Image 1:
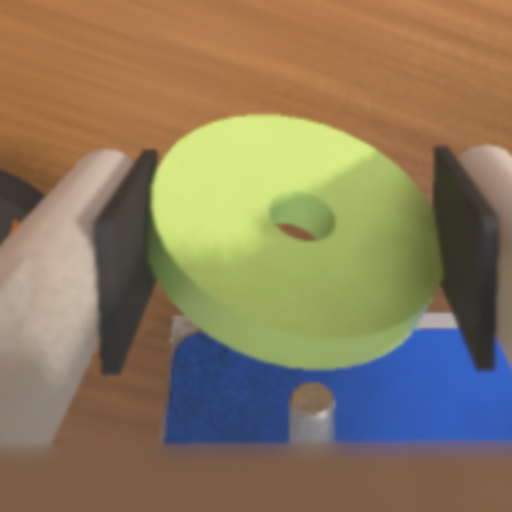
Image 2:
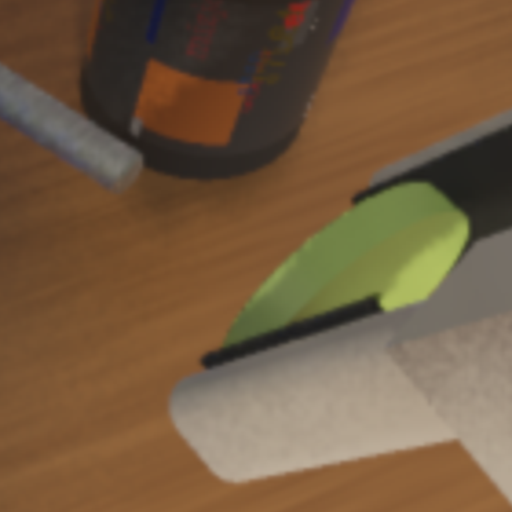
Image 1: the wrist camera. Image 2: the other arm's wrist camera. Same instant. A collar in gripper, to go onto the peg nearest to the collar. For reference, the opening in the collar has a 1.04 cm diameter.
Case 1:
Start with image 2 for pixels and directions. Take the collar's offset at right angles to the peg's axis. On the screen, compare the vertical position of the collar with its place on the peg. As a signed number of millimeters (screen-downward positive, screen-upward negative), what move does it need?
+2.6 mm
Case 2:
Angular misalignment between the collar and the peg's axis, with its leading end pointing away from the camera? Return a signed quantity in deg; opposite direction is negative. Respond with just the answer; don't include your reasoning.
11
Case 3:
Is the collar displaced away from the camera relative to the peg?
Yes
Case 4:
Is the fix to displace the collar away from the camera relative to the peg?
No
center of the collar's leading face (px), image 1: (290, 248)
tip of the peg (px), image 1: (311, 398)
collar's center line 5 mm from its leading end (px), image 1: (298, 225)
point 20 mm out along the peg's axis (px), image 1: (312, 324)
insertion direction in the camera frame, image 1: [0.01, 0.77, 0.64]
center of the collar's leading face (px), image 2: (326, 284)
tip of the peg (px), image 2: (131, 176)
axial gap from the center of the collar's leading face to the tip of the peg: 37.8 mm
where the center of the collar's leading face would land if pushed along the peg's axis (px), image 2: (142, 165)
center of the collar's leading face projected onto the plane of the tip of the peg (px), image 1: (292, 398)
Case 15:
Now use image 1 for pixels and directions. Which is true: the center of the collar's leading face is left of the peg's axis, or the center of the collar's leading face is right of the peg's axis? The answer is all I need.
left
